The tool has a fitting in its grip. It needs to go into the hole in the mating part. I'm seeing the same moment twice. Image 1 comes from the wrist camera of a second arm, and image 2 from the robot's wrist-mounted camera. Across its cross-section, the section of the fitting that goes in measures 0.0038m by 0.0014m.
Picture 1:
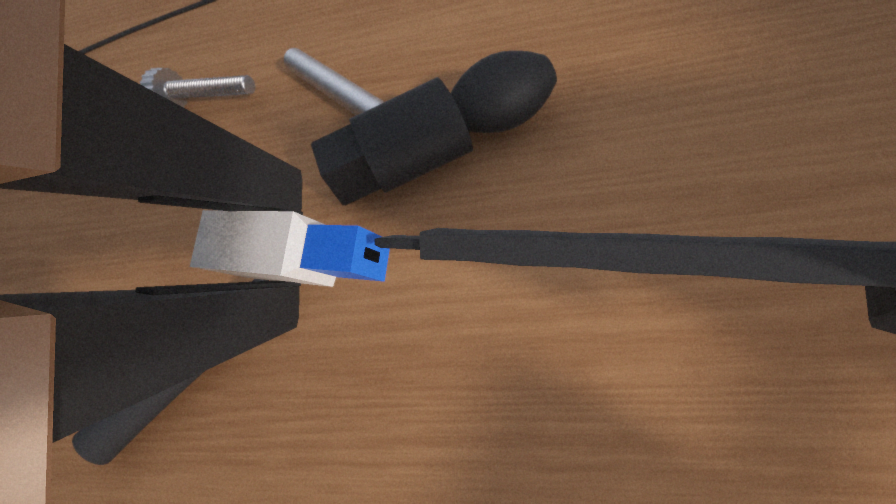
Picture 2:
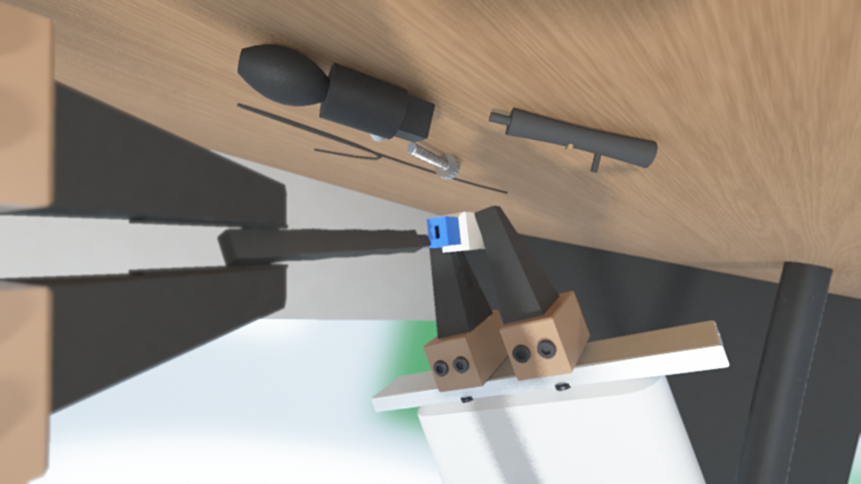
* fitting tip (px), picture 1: (379, 240)
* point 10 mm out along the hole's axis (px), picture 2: (419, 232)
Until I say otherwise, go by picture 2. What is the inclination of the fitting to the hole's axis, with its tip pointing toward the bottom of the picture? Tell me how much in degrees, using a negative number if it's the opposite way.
-0.1
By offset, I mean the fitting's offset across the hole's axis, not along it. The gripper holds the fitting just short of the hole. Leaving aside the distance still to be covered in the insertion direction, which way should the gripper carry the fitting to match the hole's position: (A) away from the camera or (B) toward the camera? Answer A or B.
B
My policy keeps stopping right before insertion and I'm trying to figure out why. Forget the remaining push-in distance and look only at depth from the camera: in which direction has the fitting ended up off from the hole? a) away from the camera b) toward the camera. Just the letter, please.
a
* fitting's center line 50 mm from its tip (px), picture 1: (834, 261)
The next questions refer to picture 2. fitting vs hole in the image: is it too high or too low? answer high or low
low
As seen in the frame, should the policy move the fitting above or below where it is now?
Above
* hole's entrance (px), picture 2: (437, 232)
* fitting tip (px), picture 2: (429, 240)
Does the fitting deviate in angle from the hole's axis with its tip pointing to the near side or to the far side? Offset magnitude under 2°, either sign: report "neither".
neither
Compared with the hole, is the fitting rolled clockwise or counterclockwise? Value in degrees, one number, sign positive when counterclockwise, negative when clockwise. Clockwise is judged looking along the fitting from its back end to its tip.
20.2
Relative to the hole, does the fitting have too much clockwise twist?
No.
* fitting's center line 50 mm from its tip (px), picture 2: (299, 244)
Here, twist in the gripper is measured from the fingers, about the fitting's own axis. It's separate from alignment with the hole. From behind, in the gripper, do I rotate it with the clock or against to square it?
with
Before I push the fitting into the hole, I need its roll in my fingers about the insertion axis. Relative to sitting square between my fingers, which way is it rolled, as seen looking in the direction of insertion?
Counterclockwise
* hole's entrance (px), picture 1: (372, 255)
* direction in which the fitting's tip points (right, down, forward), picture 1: [-0.91, -0.05, 0.42]
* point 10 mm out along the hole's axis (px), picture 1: (432, 258)
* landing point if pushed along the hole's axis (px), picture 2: (433, 240)
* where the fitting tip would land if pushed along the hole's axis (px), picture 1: (364, 240)
